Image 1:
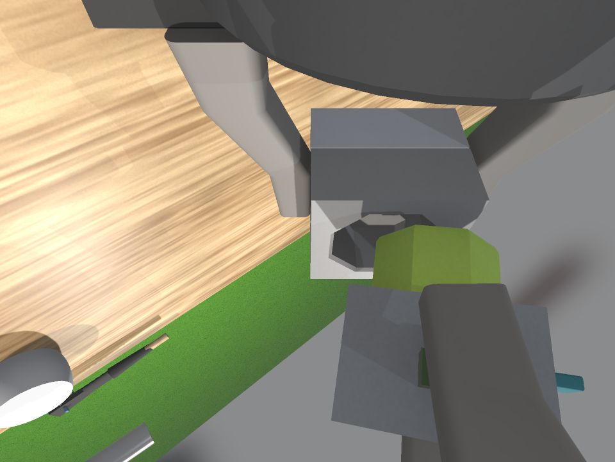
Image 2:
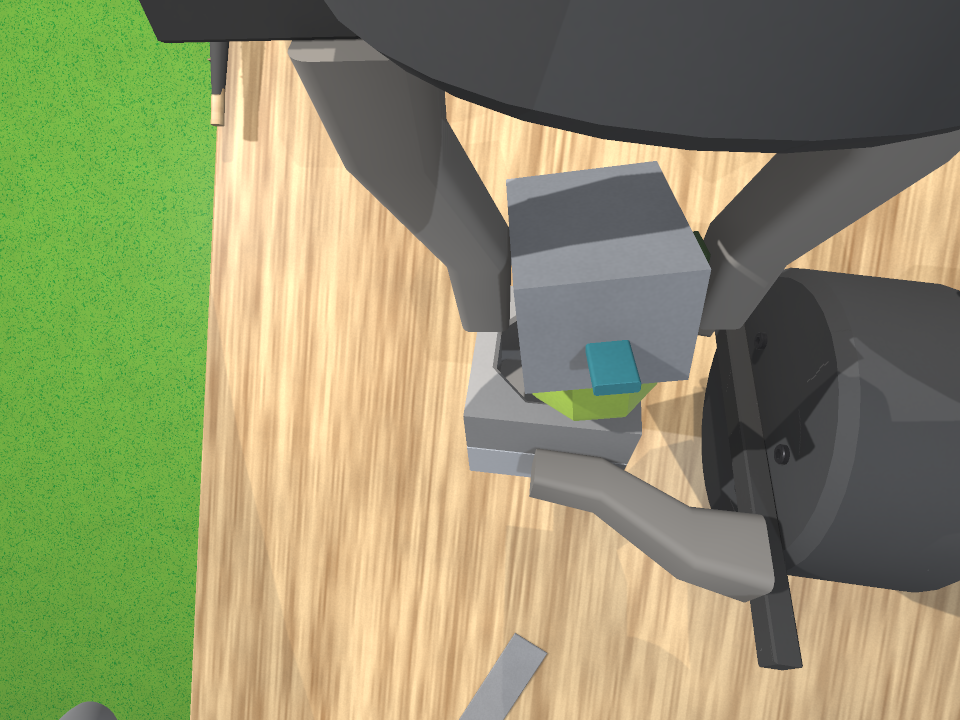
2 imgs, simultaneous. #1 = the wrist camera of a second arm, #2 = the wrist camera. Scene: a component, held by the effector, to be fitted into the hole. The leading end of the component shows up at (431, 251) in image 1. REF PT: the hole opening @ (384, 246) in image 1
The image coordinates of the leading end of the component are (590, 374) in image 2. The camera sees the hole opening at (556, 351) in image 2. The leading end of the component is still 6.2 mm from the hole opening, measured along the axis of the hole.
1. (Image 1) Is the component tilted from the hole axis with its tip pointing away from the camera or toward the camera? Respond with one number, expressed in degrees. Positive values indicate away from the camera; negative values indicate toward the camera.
-4
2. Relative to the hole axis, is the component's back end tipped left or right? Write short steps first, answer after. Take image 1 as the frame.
Tip at (431, 251)
30 mm back along its center line: (428, 376)
If it were straight, that would be at (460, 376)
The difference has a component of 30.9 px left
At about 4.98 px/mm, that's 30.9 / 4.98 = 6.2 mm
Its back end leans asin(6.2 / 30) = 12° that way, so its tip points right
Answer: Left
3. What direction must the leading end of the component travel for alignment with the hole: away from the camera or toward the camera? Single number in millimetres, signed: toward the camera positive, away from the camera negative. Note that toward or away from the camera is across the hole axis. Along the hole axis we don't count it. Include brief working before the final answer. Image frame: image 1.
Image 1: tip at (431, 251), hole at (384, 246)
Image 2: tip at (590, 374), hole at (556, 351)
Let g be the gap along the axis, d the offset away from image 1's camera, and s the offset to the right in image 1
s ≈ 11.9 mm
In image 1 it looks 2.7 mm out along the axis: 0.86 g + 0.5 d - 0.03 s = 2.7
In image 2 it looks 8.7 mm across the axis (right is positive): -0.93 d + 0.38 s = 8.7
Solving: g = 6.2 mm, d = -4.5 mm
Answer: -4.5
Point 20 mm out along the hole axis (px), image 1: (393, 314)
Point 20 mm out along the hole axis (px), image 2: (563, 301)
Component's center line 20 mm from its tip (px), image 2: (591, 309)
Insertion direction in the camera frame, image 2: [0.03, 0.55, 0.83]
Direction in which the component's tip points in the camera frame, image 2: [0.13, 0.70, 0.71]
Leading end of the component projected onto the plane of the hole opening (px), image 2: (587, 388)
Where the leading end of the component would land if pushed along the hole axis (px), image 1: (427, 231)
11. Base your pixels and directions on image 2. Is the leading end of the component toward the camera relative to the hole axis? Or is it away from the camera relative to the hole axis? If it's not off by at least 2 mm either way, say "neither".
Toward
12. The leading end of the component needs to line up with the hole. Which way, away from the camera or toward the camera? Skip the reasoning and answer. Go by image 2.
Away
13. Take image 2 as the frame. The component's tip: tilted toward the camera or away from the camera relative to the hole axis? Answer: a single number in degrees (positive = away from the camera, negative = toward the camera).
-9
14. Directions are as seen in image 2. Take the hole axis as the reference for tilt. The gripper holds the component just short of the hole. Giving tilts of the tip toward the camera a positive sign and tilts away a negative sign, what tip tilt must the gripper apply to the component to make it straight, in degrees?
-9°
